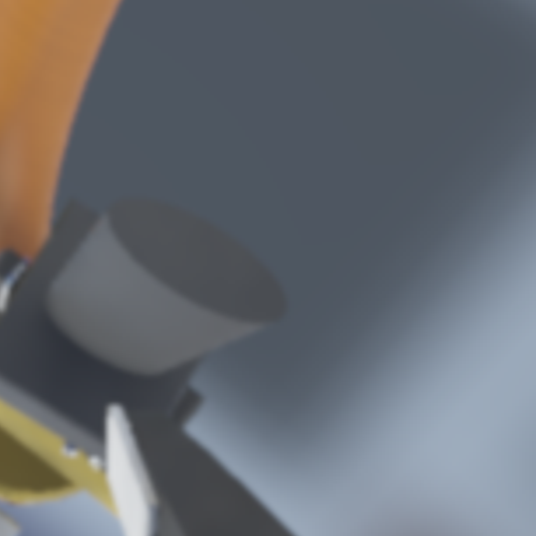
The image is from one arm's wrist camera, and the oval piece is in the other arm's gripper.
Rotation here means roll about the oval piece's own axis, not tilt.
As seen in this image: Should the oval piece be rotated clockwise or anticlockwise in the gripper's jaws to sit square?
clockwise
